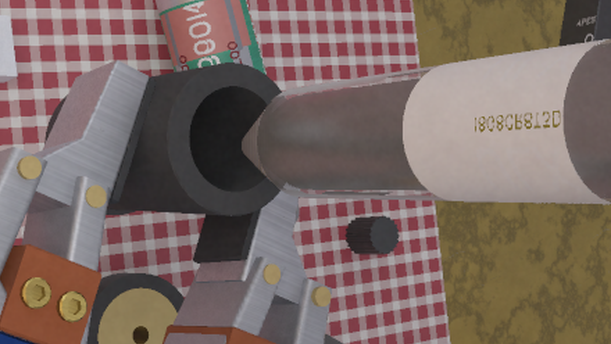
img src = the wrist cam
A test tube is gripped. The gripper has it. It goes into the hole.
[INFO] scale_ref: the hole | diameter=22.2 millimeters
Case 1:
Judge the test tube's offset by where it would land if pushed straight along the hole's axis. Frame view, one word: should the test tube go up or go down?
up
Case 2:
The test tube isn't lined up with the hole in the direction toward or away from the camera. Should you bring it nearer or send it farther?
Nearer
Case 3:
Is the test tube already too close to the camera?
No
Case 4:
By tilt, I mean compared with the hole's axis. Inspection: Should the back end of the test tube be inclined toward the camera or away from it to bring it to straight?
The back end should be inclined 2° away from the camera.
